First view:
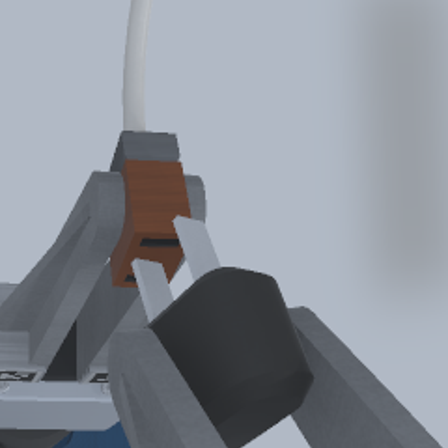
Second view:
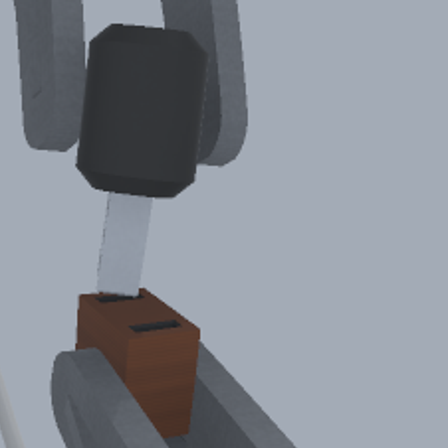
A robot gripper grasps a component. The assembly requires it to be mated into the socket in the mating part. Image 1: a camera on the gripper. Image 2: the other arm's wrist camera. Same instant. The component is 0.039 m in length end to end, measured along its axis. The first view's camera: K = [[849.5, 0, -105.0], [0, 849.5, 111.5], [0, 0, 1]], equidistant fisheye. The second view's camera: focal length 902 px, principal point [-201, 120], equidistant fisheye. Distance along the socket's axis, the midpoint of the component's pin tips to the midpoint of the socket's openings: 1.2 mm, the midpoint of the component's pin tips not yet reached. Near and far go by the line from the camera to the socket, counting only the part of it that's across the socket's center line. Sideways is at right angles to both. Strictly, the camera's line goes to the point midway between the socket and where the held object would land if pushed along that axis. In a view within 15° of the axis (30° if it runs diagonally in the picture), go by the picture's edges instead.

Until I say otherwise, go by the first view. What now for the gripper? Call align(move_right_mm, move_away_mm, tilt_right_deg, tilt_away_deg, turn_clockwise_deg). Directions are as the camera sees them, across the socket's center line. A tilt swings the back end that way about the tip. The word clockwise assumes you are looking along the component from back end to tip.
align(-3.2, 8.2, -9, 1, -24)
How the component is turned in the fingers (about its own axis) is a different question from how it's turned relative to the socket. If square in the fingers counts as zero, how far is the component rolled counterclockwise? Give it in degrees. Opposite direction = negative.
-24
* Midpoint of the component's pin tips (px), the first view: [166, 241]
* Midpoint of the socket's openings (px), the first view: [152, 261]
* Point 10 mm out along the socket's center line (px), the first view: [157, 307]
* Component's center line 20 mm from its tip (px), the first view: [197, 335]
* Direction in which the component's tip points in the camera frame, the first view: [-0.08, -0.69, 0.72]
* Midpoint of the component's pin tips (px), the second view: [116, 285]
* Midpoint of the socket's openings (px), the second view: [137, 311]
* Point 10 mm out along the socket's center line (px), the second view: [141, 246]
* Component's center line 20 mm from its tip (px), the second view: [134, 158]
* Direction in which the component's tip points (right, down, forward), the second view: [-0.10, 0.99, 0.06]
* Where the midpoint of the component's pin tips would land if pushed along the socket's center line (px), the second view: [115, 292]
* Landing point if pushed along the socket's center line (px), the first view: [165, 235]
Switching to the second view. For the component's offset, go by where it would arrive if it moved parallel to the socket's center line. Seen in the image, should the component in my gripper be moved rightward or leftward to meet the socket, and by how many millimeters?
Rightward, 3.5 mm
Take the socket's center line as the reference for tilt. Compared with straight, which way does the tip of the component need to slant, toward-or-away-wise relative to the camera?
Away from the camera
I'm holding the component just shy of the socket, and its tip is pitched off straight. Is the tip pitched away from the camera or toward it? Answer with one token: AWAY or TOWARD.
TOWARD
